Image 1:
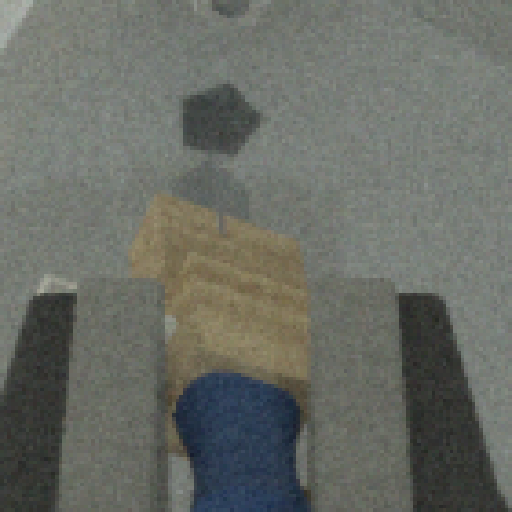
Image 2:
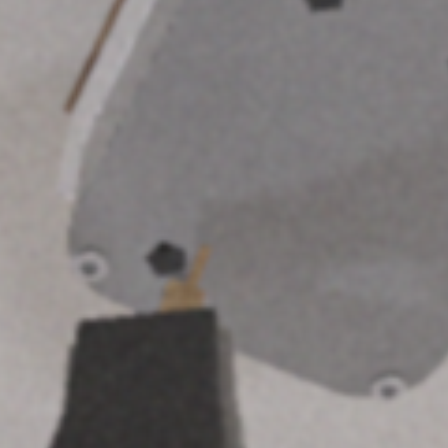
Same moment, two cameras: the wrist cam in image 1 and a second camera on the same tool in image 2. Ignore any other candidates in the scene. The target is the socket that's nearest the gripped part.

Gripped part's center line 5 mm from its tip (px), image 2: [177, 305]
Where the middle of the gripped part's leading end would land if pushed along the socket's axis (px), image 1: [205, 149]
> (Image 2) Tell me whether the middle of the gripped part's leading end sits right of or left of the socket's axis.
Right
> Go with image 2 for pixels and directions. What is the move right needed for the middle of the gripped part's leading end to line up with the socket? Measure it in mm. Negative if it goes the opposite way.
-2
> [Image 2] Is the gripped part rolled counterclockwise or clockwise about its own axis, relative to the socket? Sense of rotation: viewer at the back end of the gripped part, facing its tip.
Counterclockwise
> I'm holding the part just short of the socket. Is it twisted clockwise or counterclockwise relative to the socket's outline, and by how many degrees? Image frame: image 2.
Counterclockwise, 8 degrees.
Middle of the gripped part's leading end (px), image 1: [206, 192]
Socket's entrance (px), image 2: [166, 260]
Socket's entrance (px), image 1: [218, 123]
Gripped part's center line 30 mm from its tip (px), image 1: [239, 431]
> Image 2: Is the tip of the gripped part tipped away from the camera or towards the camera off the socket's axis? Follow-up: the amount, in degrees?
Away, 3°
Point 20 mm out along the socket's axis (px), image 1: [221, 284]
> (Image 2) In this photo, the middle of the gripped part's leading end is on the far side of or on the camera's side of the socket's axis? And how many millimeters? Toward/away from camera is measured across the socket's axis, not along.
Far side, 1 mm
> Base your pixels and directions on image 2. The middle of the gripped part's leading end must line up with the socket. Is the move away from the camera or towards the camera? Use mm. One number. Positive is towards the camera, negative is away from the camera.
1
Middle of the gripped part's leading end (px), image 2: [181, 286]
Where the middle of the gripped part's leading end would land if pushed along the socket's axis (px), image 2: [182, 264]
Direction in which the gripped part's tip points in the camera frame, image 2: [0.12, -0.58, 0.81]
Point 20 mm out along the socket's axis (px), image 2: [161, 342]
